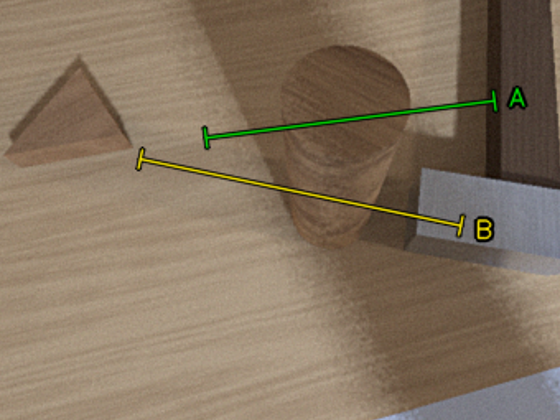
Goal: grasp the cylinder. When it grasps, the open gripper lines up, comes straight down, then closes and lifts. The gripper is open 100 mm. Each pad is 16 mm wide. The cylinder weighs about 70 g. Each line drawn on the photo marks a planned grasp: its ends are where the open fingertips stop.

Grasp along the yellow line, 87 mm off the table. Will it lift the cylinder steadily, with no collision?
No.
